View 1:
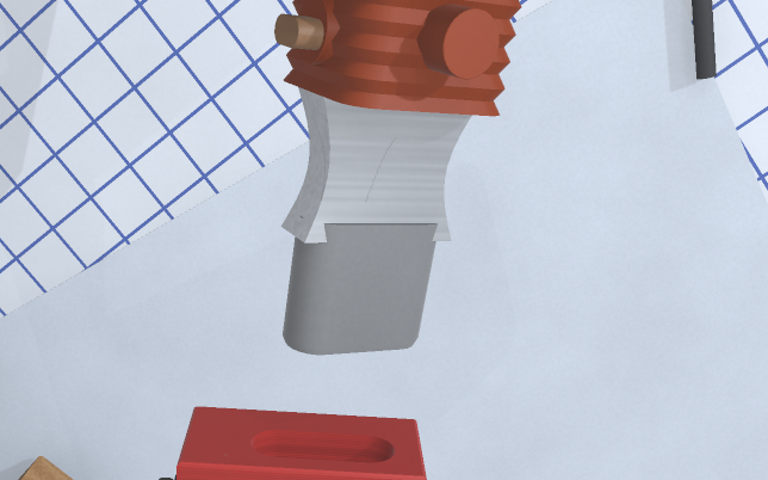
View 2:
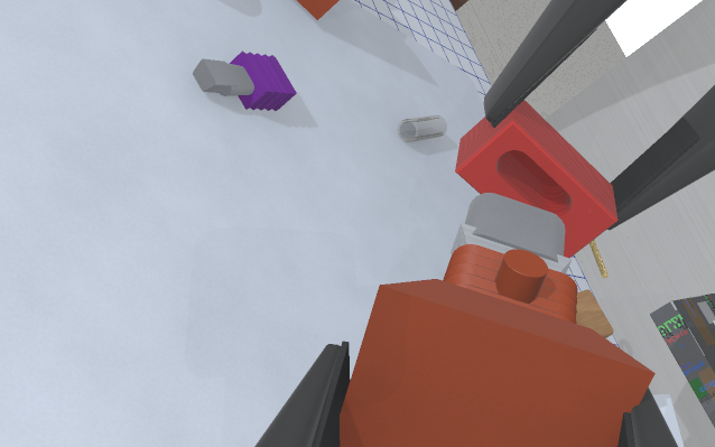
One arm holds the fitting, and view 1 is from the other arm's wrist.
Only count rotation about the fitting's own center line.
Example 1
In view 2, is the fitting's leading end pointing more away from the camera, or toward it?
away
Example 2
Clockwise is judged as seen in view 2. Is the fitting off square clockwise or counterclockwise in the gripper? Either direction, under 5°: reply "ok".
clockwise
